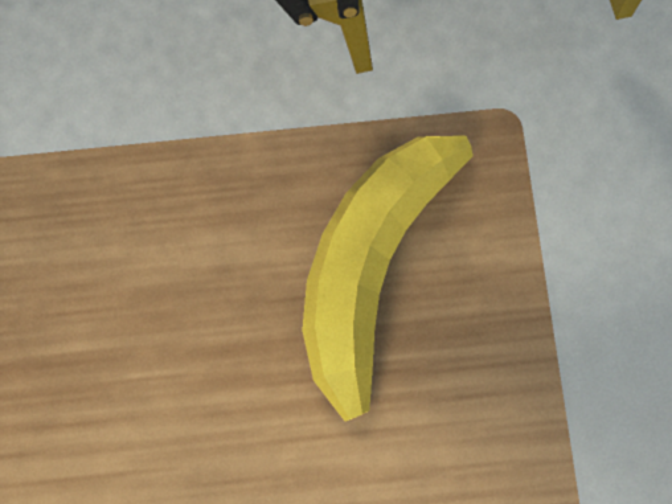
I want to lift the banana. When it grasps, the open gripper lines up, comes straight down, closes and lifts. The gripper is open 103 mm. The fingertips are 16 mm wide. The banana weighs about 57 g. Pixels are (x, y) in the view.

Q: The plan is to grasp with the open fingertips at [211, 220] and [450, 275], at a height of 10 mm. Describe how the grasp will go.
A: It's held firmly, and lifts cleanly.
